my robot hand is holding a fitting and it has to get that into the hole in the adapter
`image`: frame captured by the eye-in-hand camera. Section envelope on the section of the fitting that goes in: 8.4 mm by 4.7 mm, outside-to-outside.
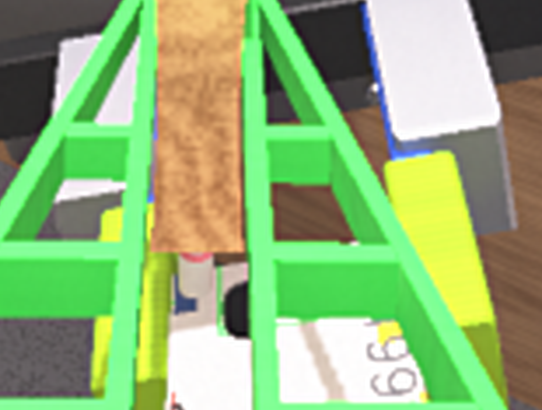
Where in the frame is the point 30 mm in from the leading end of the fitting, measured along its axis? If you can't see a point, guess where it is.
(199, 80)

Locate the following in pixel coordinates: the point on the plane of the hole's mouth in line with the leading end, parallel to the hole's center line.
(201, 298)

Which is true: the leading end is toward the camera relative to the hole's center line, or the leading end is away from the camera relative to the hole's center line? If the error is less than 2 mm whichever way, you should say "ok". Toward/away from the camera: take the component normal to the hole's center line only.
Away

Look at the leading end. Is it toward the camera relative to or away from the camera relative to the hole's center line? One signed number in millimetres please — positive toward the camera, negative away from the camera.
-4.1

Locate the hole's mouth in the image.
(246, 309)

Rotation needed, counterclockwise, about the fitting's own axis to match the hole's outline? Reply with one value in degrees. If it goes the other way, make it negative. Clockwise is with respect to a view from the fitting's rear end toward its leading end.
0

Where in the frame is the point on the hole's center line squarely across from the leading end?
(240, 285)

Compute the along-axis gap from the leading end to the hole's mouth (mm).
3.8 mm

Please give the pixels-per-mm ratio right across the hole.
7.7

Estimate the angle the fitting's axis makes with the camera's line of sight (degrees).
47 degrees

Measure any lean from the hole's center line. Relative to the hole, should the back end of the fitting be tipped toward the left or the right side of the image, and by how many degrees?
Toward the left side, 12 degrees

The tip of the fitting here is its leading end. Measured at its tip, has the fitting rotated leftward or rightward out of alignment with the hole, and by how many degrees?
Leftward, 12°

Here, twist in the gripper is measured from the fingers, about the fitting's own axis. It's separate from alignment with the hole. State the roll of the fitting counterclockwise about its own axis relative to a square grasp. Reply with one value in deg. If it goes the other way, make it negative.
0

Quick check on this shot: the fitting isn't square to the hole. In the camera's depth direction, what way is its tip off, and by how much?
Away from the camera, 3°

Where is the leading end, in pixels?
(195, 275)
